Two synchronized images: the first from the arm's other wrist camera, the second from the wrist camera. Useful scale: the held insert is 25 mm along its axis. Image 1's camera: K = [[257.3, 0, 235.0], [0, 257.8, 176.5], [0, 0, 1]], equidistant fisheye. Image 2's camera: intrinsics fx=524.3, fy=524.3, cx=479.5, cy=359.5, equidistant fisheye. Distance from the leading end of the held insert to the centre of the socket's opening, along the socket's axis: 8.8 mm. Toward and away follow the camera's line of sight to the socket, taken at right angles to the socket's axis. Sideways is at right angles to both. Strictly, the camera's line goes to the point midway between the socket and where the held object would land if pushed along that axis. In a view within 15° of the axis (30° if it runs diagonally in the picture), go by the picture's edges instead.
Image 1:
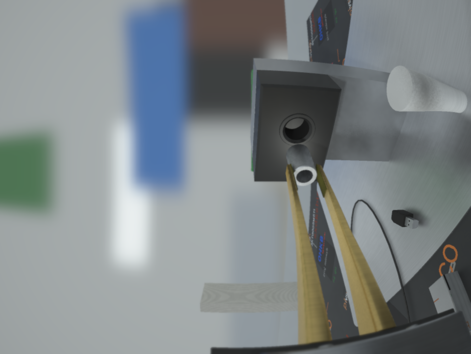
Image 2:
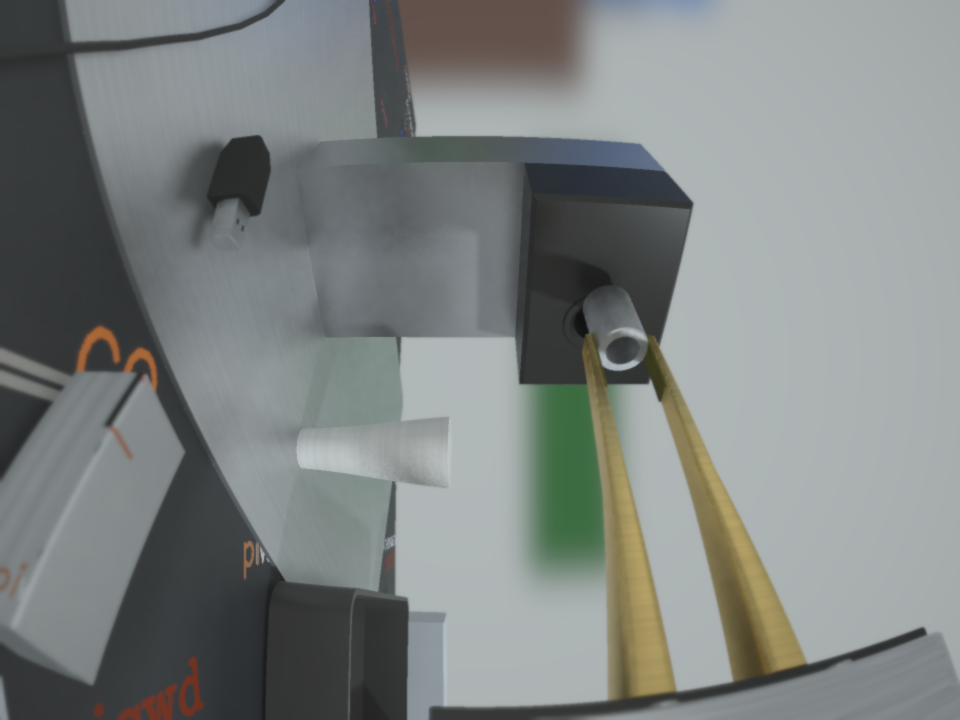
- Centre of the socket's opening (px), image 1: (297, 130)
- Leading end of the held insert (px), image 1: (297, 154)
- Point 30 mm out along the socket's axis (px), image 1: (306, 154)
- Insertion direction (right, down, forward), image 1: [0.00, -0.64, 0.76]
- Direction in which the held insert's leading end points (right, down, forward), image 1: [0.01, -0.65, 0.76]
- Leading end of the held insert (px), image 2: (607, 306)
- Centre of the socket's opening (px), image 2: (598, 324)
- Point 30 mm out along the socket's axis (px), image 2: (613, 376)
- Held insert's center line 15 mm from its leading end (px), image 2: (616, 331)
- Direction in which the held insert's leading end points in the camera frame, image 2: [-0.01, -0.64, 0.77]
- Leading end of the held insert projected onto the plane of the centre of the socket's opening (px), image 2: (602, 292)
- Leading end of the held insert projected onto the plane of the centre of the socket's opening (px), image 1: (295, 147)
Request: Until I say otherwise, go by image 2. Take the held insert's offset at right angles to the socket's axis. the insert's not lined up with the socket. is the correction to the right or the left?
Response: to the left
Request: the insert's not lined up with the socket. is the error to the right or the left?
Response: to the right
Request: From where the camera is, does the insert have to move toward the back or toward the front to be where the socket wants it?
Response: back
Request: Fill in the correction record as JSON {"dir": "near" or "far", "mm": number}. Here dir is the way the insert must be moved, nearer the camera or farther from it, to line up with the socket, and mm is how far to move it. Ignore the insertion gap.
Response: {"dir": "far", "mm": 13.5}
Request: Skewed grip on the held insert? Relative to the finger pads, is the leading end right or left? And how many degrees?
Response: 1 deg left
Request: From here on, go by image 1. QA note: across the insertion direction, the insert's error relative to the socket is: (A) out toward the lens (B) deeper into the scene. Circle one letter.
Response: B
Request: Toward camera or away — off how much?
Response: 13.3 mm away from the camera.
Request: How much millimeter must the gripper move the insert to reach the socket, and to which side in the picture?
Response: 5.7 mm to the right
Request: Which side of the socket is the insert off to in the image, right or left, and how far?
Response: Left, 5.7 mm
